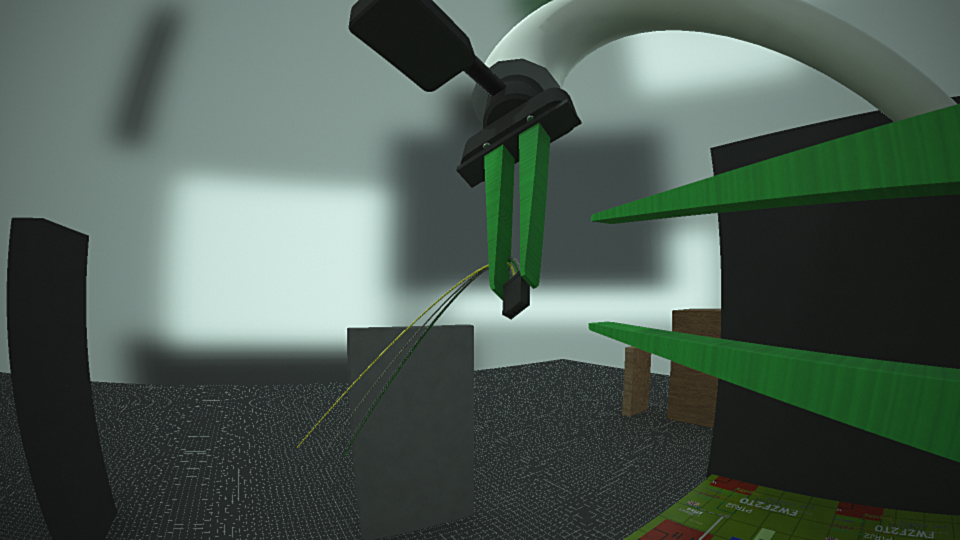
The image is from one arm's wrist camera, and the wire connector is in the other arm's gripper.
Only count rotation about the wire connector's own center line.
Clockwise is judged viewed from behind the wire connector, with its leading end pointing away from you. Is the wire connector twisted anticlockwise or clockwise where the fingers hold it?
Clockwise
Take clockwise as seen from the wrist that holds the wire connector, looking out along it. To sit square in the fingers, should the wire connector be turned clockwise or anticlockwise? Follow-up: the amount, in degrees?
17° anticlockwise
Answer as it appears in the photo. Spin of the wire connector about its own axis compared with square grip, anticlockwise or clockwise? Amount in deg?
17° anticlockwise
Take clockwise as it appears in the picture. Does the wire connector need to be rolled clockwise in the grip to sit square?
Yes
